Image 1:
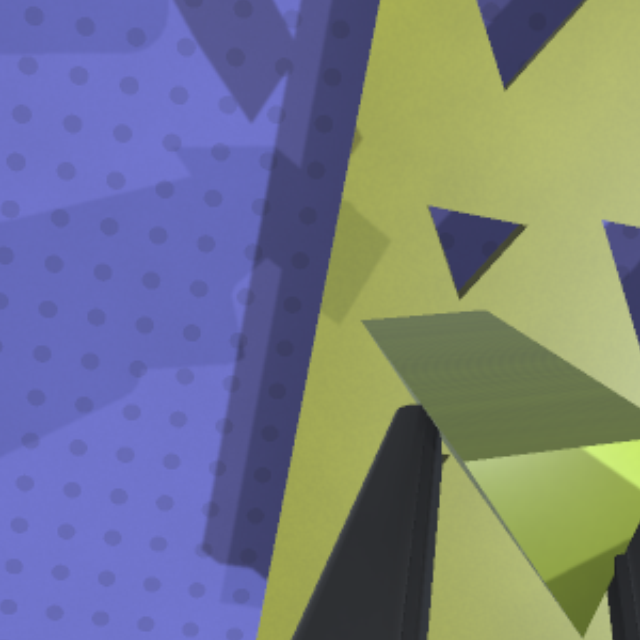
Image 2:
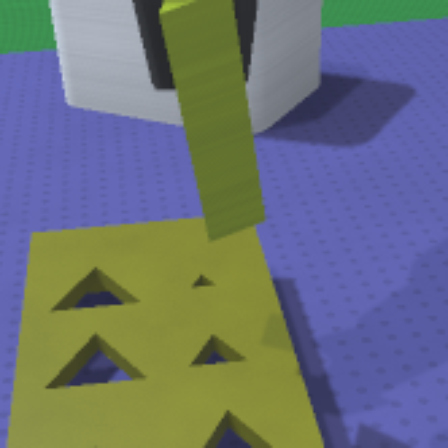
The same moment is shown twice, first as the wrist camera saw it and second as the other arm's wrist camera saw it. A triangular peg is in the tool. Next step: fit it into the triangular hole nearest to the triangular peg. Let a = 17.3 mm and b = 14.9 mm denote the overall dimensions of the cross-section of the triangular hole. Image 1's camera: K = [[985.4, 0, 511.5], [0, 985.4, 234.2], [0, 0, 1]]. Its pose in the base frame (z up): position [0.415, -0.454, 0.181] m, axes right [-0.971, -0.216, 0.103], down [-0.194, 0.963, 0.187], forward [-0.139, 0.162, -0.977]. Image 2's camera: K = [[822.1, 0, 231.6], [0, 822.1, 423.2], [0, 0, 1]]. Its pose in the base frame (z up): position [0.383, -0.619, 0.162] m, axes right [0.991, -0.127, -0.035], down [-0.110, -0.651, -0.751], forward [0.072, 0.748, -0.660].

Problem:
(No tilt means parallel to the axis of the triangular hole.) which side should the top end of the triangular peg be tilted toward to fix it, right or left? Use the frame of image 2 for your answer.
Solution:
right

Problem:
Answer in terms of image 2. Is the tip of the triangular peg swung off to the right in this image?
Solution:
Yes.

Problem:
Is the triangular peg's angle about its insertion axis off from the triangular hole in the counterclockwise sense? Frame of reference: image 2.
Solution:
Yes.

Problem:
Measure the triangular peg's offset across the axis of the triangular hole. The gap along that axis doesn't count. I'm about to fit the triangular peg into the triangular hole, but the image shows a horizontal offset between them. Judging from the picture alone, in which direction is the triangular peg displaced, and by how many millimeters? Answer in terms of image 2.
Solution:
Right, 6.0 mm.

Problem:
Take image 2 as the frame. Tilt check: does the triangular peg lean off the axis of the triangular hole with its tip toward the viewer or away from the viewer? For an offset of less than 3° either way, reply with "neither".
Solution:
Away

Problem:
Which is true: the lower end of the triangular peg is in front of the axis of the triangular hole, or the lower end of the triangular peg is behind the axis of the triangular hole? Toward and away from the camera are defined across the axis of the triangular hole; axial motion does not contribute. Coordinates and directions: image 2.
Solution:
Behind

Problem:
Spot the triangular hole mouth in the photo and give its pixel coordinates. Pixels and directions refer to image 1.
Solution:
[471, 244]

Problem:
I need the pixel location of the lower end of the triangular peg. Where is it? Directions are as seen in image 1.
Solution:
[425, 350]

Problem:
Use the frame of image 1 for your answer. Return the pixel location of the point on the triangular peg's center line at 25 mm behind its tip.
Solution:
[468, 396]

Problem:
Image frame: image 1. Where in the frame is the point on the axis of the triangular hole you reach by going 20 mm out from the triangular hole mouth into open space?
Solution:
[480, 270]

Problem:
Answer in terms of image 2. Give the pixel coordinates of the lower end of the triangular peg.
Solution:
[231, 222]

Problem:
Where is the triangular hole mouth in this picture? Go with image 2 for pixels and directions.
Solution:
[216, 353]

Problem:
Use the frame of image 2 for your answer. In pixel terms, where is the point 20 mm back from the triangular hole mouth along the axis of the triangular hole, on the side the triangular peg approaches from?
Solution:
[213, 295]

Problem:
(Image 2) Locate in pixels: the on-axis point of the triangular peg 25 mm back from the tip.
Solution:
[215, 140]

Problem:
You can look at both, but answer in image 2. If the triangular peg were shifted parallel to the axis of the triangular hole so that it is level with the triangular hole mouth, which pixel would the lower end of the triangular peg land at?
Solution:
[235, 334]

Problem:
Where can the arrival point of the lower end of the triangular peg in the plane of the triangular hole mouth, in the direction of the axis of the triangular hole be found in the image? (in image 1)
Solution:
[422, 284]
